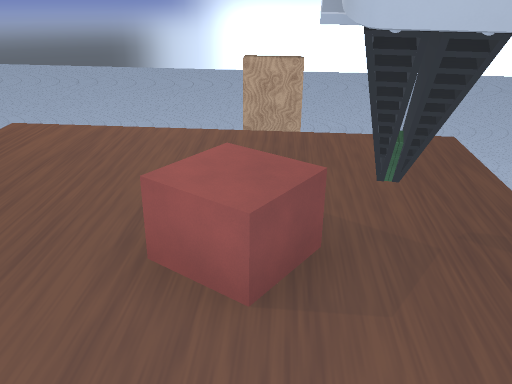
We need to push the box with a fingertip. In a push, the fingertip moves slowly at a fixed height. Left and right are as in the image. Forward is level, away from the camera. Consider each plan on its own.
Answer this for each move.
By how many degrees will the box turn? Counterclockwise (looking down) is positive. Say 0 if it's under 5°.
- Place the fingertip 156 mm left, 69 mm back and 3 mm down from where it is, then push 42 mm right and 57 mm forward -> -28
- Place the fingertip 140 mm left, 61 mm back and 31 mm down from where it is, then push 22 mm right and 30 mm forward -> -10
